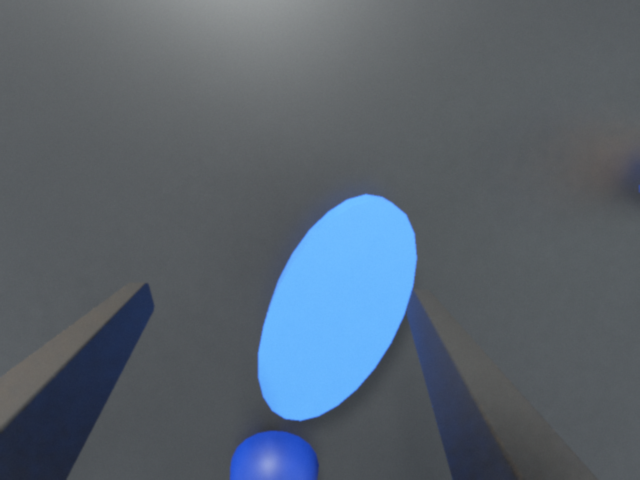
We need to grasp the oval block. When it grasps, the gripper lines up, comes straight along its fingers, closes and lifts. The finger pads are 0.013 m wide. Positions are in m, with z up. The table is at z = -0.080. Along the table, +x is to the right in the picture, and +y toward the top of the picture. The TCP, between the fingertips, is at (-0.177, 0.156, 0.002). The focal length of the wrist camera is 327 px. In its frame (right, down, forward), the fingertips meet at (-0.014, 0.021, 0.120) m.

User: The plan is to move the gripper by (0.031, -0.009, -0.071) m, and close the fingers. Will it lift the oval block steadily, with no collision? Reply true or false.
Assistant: true

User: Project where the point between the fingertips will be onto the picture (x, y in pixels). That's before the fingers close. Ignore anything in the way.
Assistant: (346, 259)

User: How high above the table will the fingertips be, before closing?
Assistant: 0.011 m

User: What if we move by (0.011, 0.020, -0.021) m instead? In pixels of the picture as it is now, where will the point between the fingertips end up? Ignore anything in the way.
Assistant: (311, 230)

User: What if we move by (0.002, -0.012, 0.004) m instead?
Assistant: (287, 334)
